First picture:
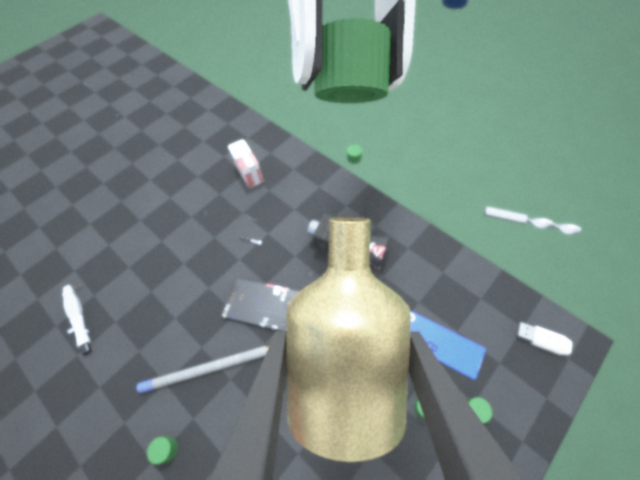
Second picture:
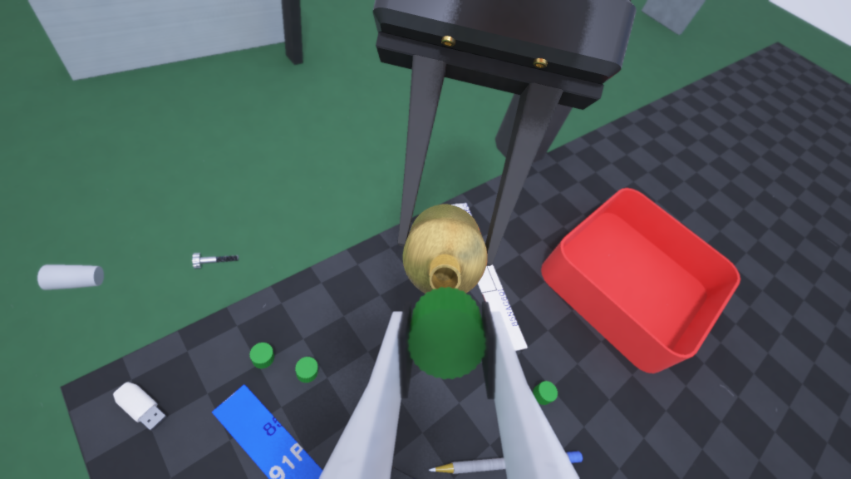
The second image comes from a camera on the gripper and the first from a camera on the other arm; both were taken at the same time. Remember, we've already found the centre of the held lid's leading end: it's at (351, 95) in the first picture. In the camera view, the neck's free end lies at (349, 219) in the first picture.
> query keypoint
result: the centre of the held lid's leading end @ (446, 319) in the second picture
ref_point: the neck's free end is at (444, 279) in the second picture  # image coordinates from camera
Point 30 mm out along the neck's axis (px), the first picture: (352, 93)
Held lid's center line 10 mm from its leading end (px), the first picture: (351, 50)
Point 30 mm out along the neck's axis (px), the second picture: (445, 319)
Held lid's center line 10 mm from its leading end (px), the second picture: (446, 337)
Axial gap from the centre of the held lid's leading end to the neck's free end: 29.6 mm
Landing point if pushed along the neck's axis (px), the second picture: (445, 279)
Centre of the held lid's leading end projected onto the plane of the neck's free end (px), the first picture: (348, 219)
